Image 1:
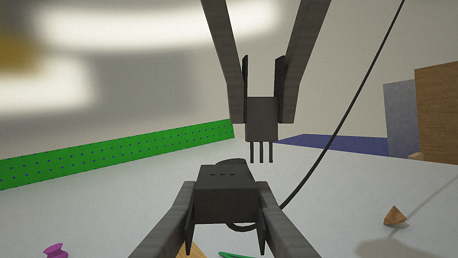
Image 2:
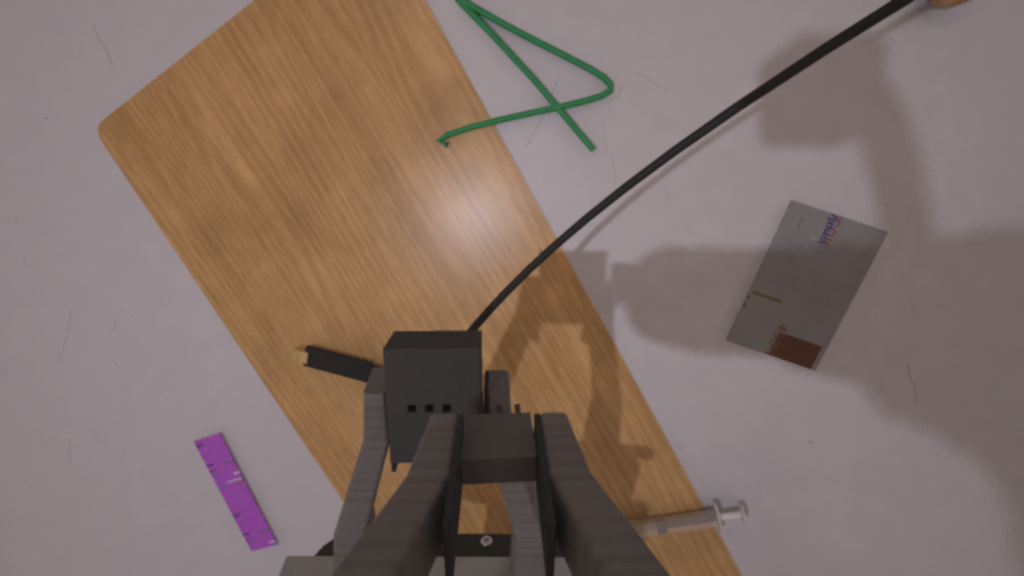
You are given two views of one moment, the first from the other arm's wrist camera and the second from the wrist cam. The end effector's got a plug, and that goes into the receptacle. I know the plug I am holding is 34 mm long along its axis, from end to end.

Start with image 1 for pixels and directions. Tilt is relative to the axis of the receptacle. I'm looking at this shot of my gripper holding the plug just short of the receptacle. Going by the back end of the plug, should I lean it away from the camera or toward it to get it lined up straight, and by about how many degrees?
Toward the camera, 6°
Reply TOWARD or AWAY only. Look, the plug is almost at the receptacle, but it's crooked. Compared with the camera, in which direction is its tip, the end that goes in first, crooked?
TOWARD
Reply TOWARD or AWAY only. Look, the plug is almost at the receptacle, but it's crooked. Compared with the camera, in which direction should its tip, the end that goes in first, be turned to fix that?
AWAY
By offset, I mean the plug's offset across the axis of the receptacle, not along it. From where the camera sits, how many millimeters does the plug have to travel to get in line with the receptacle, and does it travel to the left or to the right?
20.1 mm, to the left
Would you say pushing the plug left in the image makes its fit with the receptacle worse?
No
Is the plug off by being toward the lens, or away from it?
Away from the lens, 5.2 mm.
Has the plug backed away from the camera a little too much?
Yes
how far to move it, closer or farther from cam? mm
closer, 5.2 mm
